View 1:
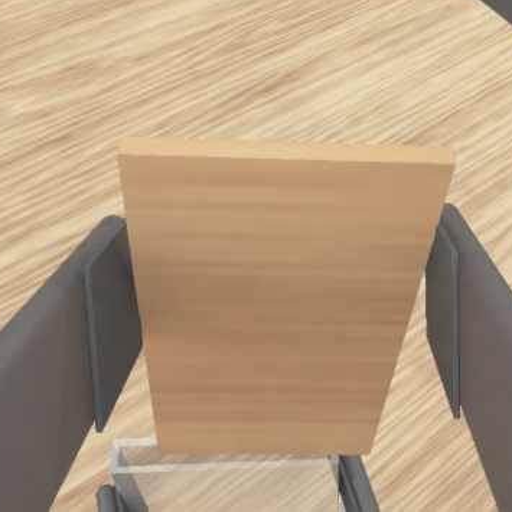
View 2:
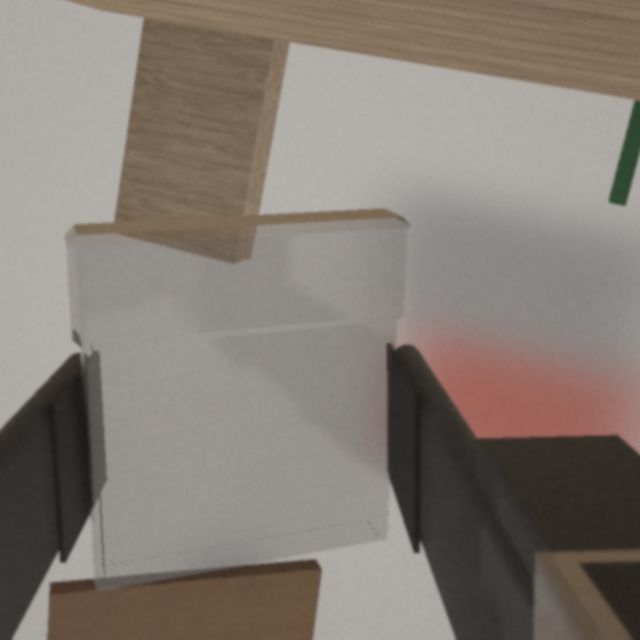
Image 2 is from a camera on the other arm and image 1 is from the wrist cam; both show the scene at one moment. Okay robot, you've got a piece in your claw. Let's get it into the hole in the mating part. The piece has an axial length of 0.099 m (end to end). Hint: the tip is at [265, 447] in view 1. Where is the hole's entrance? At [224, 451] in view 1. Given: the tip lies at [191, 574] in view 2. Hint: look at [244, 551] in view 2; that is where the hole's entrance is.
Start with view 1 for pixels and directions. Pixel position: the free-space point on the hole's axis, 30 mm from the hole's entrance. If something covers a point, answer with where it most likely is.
[208, 390]
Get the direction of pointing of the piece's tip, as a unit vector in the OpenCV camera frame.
[-0.08, 0.68, 0.73]
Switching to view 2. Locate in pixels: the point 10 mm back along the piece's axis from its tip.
[187, 626]
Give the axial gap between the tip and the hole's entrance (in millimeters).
2.4 mm
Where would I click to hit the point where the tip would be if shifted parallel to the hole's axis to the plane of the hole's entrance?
[191, 561]
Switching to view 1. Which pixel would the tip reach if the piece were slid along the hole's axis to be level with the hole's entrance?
[266, 452]
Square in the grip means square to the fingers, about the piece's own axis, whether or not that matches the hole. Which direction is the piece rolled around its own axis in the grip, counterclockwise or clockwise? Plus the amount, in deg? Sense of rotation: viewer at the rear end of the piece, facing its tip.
0.0 degrees
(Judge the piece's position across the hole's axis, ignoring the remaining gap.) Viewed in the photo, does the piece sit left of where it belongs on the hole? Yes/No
No
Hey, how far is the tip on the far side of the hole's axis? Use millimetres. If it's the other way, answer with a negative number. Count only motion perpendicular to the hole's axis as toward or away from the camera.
-2.6
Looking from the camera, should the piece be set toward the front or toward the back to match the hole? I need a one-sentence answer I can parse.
It should be set toward the back.
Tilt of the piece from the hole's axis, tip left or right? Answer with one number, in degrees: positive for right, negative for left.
-5.6
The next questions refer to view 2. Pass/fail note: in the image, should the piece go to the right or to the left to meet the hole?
To the right
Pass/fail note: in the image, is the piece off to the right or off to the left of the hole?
Off to the left
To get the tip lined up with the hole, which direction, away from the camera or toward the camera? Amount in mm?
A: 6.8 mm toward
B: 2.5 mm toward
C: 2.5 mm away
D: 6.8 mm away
C
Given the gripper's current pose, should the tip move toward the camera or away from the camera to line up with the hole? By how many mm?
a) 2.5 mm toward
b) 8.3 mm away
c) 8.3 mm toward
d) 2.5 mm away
d
